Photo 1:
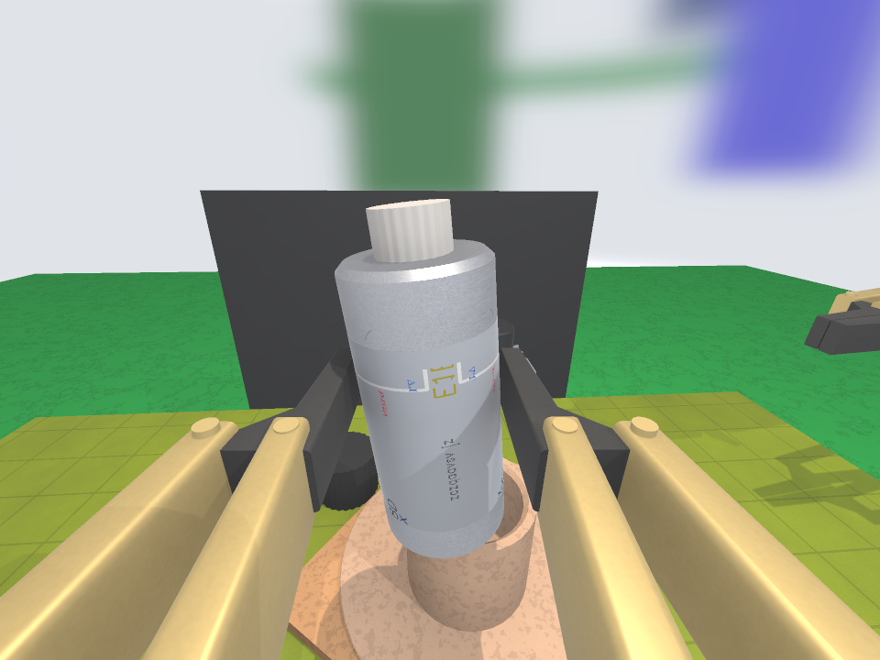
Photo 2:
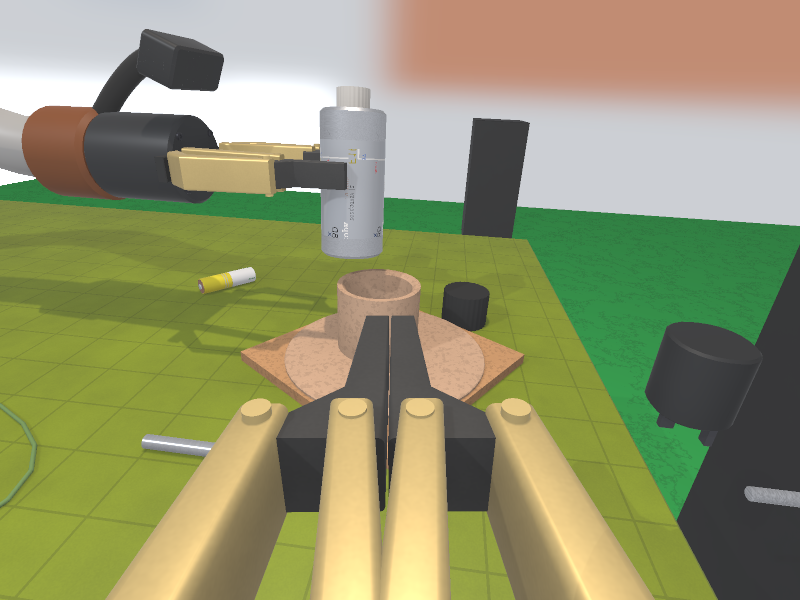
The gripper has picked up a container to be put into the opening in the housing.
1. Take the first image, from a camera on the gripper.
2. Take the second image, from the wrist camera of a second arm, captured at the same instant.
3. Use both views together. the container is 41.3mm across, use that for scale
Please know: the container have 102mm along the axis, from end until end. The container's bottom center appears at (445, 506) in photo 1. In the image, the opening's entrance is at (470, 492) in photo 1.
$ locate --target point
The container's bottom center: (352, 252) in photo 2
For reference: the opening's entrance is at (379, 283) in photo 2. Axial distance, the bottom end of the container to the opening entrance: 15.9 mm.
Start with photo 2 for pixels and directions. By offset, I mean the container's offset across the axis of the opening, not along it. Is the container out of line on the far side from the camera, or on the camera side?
On the far side from the camera, 16 mm.

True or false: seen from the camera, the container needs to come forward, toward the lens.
True

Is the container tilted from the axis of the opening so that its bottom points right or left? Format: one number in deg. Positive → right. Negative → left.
-0.3

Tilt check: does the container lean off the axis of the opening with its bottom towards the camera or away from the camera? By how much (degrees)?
towards, 6.0 deg

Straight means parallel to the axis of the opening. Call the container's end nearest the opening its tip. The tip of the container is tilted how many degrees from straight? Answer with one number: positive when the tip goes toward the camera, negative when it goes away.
+6.0°
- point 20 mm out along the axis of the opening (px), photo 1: (471, 454)
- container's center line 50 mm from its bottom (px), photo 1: (430, 386)
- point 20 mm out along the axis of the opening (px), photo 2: (379, 255)
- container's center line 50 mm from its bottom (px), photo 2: (352, 177)
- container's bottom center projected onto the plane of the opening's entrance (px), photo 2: (352, 274)
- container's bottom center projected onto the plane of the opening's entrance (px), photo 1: (445, 538)

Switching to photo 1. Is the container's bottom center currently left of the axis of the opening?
yes
